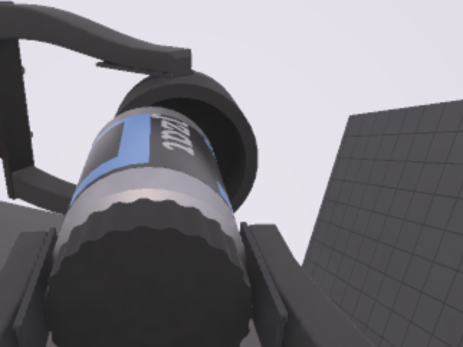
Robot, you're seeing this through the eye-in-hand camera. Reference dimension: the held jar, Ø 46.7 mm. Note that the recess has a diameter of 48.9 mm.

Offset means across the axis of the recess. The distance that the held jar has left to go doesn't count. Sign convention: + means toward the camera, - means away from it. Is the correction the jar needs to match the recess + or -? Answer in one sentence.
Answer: The correction is +.
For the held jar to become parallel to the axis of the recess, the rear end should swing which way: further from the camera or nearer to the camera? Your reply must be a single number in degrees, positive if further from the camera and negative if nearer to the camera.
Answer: -3
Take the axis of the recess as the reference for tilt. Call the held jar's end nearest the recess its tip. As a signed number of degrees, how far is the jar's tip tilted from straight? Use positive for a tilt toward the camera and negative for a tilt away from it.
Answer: +3°
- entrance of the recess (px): (180, 165)
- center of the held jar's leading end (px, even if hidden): (151, 169)
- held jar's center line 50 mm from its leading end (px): (150, 238)
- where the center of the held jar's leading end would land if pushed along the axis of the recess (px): (152, 168)
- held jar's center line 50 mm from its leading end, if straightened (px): (146, 230)
